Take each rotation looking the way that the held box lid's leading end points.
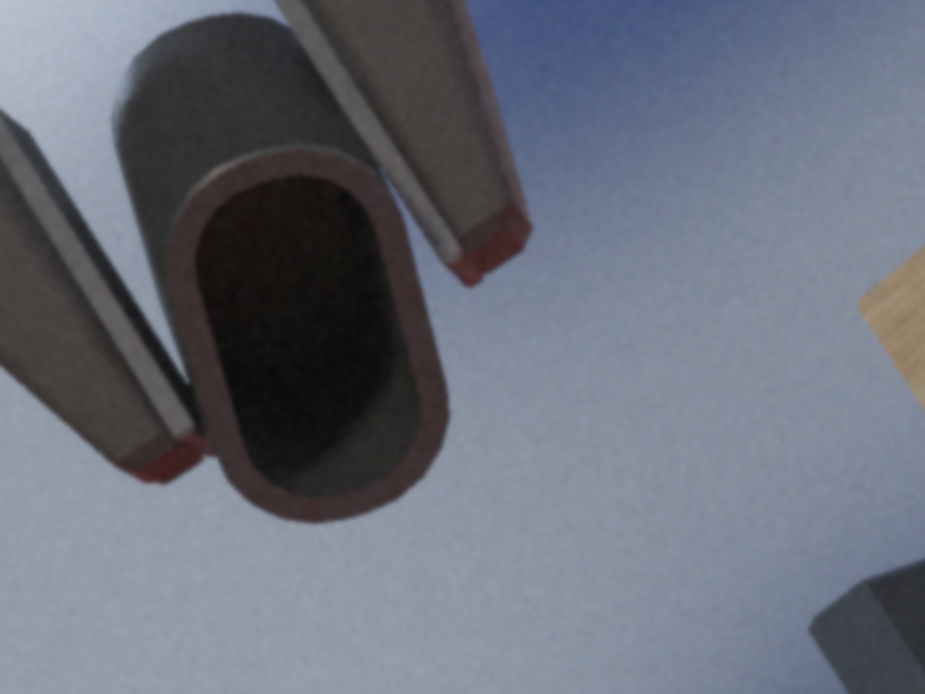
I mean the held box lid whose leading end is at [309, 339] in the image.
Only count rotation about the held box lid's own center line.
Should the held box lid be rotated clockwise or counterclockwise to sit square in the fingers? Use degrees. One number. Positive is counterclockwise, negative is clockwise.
-19
